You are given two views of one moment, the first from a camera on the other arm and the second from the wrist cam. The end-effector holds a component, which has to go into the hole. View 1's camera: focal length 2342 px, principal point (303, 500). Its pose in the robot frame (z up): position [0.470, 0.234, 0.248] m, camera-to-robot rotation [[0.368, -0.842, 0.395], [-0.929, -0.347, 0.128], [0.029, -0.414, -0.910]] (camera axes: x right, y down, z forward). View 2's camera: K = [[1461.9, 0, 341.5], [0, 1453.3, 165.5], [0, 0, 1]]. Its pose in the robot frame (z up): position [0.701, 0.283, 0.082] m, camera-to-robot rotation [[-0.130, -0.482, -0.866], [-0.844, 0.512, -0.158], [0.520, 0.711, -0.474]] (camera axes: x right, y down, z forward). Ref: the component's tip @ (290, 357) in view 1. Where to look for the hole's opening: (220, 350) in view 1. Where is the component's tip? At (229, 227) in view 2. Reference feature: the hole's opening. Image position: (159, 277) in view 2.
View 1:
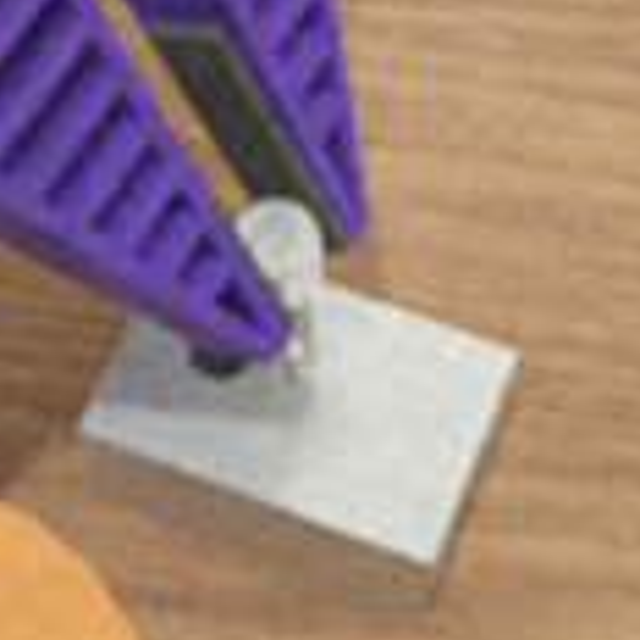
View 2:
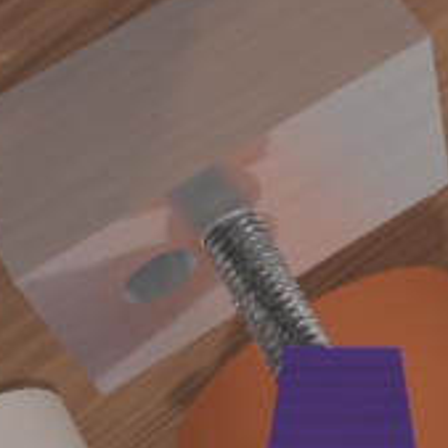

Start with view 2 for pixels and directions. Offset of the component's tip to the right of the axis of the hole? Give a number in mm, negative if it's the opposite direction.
+7.7

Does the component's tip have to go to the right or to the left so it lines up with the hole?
Left

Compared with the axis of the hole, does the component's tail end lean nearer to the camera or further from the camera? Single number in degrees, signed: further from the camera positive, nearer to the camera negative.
+4

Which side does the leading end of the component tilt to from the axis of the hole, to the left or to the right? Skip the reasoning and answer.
Right

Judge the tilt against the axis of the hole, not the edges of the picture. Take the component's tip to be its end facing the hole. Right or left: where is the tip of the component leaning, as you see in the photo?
right

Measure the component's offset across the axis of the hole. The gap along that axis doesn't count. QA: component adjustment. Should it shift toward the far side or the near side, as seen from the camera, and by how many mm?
Far side, 1.7 mm

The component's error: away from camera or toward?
Toward the camera.
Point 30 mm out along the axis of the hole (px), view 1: (219, 207)
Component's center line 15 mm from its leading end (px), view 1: (280, 293)
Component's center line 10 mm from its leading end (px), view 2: (278, 317)
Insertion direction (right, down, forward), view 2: [-0.52, -0.71, 0.47]
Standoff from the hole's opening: 0.4 mm
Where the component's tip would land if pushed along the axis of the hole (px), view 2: (227, 223)
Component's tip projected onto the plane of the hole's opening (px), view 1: (290, 358)

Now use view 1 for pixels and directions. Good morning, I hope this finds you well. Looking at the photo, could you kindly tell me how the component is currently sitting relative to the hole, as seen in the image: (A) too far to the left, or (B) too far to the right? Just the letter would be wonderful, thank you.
B

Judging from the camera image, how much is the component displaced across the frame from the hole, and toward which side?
7.9 mm toward the right
